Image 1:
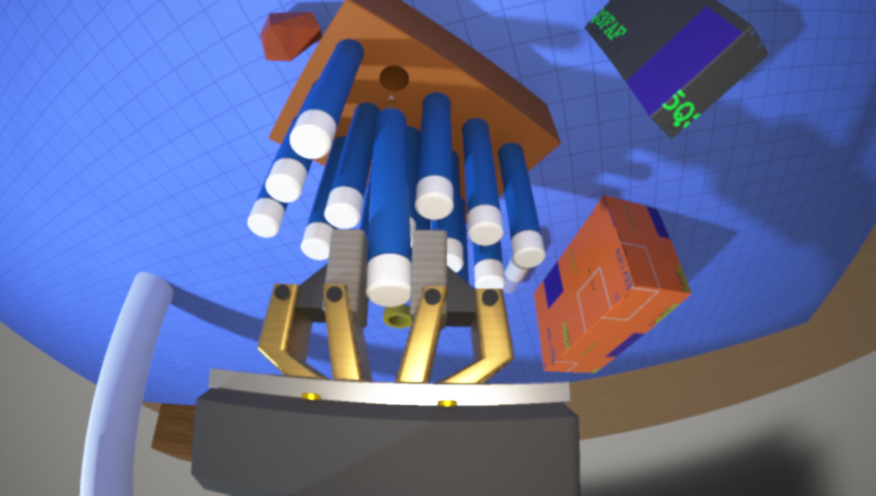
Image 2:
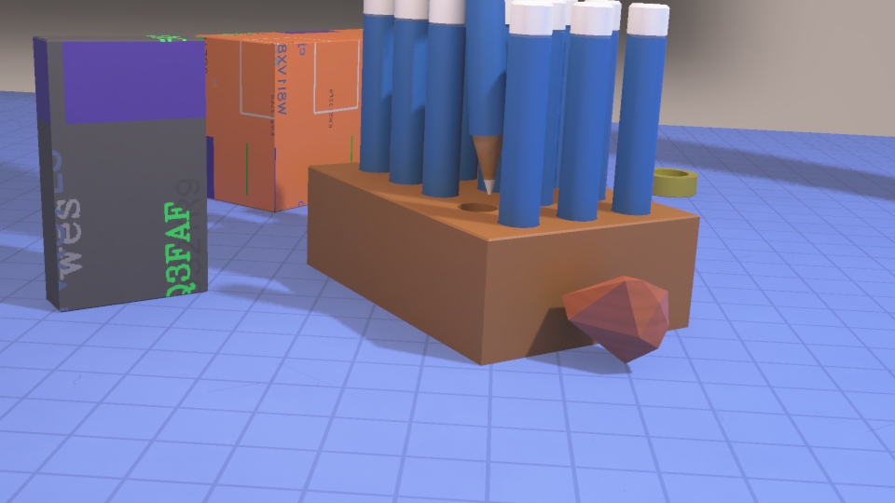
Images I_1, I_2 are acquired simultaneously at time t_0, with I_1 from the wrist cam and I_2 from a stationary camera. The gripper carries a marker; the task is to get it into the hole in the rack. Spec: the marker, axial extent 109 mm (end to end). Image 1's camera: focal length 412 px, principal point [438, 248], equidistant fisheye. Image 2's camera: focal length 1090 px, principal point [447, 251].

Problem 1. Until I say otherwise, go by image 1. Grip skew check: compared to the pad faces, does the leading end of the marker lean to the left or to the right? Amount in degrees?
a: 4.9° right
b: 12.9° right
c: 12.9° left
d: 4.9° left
d
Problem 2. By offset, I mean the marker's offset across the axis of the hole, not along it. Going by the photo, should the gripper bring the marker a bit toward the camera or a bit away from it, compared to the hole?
A bit toward the camera, 8.1 mm.
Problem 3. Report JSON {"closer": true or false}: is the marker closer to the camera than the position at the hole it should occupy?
{"closer": false}
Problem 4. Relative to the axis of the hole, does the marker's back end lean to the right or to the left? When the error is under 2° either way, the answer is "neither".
right
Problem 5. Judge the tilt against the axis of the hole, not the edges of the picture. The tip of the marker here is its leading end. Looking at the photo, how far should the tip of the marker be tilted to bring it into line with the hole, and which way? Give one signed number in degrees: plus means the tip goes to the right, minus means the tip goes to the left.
4.9°
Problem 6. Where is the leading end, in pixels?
[391, 96]
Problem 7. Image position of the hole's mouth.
[394, 78]
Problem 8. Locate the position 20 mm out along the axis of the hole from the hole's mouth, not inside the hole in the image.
[389, 99]
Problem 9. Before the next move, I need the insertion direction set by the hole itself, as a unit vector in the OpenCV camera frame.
[0.01, -0.77, 0.63]
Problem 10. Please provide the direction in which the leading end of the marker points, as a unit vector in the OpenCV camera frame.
[-0.08, -0.78, 0.63]
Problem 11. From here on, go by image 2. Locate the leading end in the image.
[489, 194]
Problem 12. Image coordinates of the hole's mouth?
[477, 207]
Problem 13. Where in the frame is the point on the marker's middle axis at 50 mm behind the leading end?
[486, 50]
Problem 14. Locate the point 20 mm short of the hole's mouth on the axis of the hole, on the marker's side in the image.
[480, 150]
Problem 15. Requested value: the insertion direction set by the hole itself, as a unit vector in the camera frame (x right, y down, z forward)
[-0.04, 0.97, 0.26]
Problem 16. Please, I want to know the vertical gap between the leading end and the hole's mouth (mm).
3.5 mm
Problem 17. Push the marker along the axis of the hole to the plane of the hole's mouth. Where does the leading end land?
[489, 203]
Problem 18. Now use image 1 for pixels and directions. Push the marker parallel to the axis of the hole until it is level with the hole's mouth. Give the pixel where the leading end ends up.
[391, 93]
